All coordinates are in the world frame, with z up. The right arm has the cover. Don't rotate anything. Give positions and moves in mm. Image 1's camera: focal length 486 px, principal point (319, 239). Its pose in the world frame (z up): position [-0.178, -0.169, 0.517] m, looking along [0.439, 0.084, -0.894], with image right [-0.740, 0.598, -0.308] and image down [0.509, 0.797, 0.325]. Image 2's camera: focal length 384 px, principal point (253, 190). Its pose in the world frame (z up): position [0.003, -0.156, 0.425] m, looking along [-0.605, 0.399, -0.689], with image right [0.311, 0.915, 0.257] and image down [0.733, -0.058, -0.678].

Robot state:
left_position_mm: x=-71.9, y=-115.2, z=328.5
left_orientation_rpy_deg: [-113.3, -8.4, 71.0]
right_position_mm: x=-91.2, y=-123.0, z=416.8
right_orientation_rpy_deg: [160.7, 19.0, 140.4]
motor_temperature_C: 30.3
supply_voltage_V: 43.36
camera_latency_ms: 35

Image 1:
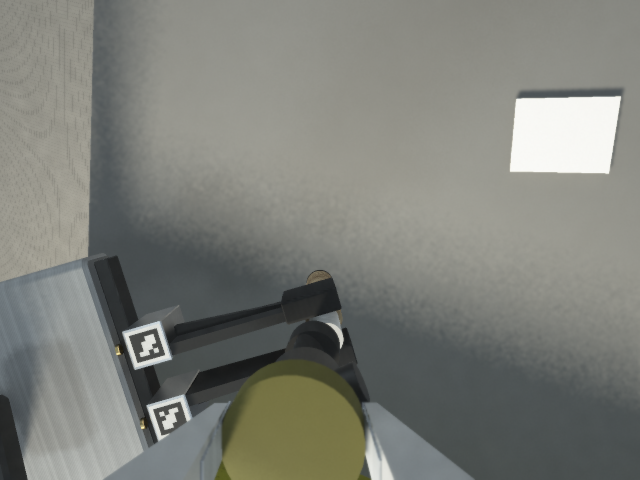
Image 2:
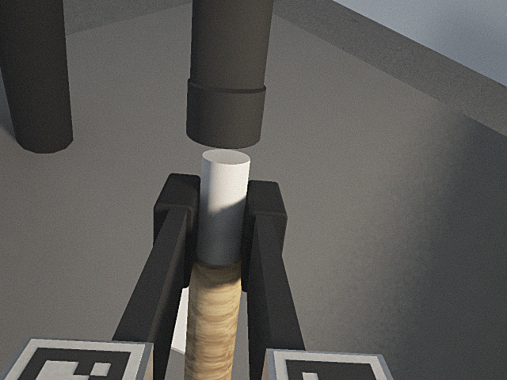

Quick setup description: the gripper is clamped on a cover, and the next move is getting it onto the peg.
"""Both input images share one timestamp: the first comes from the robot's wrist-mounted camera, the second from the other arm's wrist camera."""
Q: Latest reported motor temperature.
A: 30.3 C
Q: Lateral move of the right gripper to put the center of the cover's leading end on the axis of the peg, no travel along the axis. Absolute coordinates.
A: x=-94.8, y=-120.2, z=415.2
